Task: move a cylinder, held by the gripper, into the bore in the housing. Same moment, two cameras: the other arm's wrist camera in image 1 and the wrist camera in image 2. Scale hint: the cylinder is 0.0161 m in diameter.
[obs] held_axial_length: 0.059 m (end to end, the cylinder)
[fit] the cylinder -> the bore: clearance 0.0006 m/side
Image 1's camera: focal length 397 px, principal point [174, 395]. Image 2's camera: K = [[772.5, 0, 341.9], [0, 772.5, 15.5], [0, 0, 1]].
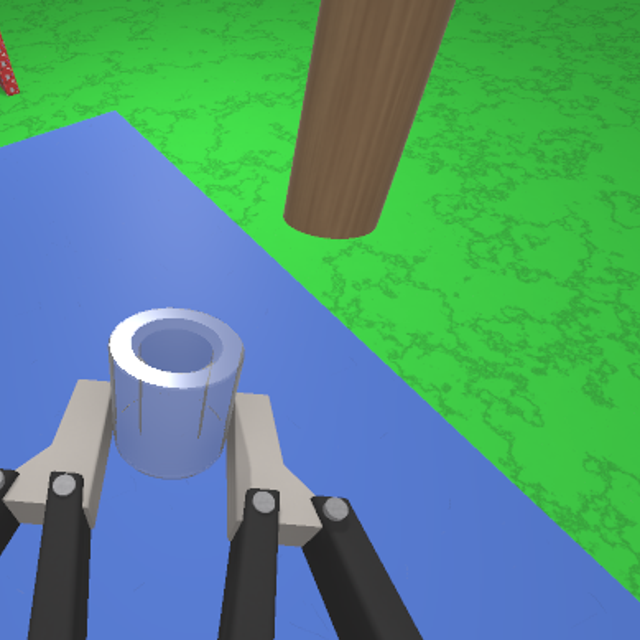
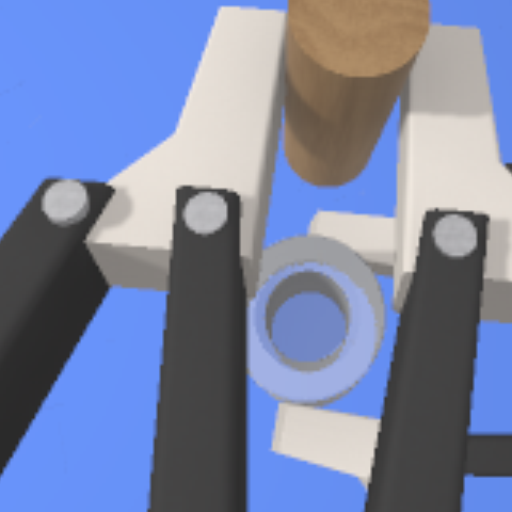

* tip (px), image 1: [329, 218]
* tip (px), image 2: [327, 143]
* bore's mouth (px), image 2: [307, 313]
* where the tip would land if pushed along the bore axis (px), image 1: [286, 351]
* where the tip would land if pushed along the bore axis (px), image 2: [326, 189]
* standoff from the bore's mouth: 29.6 mm
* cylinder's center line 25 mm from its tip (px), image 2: [337, 101]
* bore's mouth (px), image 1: [176, 343]
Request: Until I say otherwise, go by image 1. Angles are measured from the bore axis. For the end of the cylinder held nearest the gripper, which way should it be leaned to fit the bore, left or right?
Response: right
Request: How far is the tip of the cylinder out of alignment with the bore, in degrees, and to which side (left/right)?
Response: 3.8 degrees, right
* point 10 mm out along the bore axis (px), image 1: [180, 304]
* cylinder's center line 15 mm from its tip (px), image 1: [355, 117]
